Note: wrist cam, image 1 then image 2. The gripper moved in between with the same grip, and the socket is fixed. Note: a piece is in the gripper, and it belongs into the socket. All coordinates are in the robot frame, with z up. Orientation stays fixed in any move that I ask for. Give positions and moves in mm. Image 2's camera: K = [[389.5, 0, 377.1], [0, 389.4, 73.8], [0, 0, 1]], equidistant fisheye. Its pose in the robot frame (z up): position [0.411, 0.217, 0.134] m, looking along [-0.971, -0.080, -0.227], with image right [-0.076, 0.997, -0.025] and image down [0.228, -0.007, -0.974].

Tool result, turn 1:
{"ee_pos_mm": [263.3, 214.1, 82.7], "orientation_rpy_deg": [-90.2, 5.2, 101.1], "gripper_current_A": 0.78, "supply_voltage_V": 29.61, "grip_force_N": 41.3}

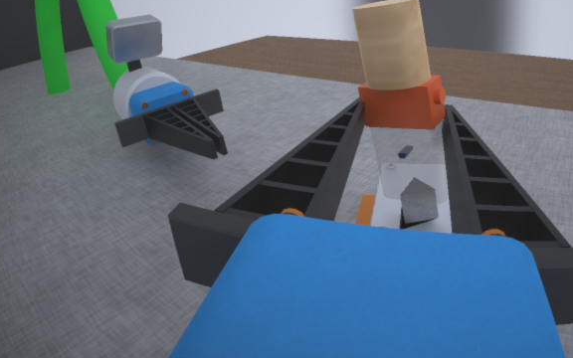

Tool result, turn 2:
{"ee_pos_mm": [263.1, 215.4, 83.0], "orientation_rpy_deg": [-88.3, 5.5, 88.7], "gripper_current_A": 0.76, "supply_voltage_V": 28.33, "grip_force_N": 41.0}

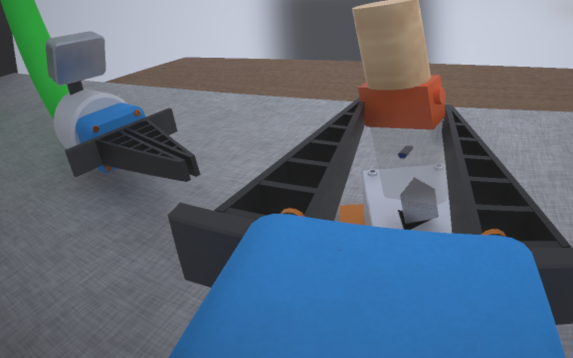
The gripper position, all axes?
[263.1, 215.4, 83.0]
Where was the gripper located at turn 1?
[263.3, 214.1, 82.7]
